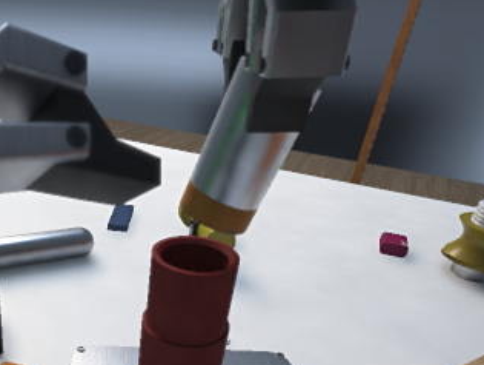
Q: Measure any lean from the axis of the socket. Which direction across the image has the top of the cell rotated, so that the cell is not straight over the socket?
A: Right

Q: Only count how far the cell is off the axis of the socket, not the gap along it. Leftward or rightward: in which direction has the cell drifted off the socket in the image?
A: Rightward
